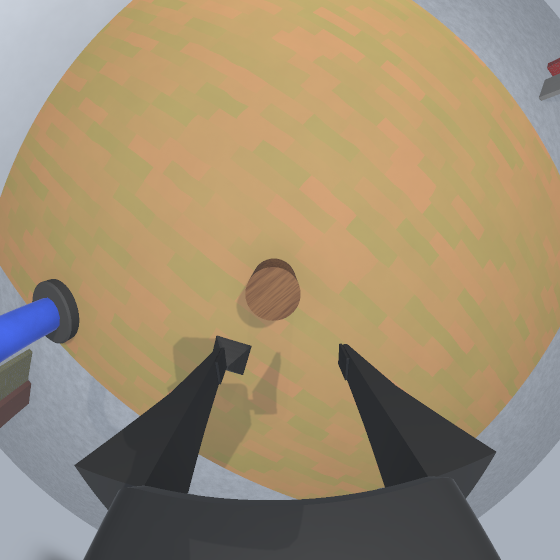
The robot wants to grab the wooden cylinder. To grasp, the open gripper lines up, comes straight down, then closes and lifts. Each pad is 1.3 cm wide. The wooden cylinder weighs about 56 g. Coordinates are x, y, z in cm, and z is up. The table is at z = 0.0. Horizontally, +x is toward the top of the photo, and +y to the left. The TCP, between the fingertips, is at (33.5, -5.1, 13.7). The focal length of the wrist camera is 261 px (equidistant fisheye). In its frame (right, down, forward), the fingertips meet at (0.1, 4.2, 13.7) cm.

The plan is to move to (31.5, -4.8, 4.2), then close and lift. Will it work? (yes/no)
no

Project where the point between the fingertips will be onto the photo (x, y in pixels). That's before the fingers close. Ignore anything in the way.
(276, 327)

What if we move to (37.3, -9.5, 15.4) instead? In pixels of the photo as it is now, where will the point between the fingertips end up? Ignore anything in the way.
(378, 298)

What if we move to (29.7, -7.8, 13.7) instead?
(325, 409)

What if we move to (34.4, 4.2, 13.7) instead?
(125, 334)

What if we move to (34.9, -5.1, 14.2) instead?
(282, 338)
